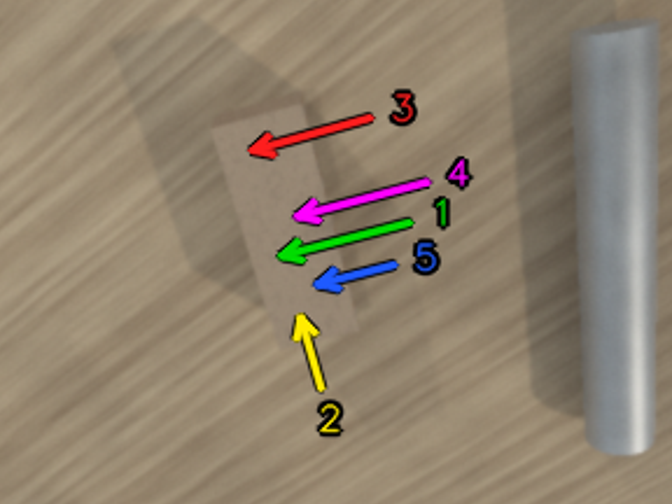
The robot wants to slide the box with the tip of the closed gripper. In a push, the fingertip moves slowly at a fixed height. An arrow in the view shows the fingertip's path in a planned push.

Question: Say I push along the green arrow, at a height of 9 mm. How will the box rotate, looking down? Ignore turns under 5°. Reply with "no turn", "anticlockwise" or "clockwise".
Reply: clockwise

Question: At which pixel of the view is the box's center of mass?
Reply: [289, 223]

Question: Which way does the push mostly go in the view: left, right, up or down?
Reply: left
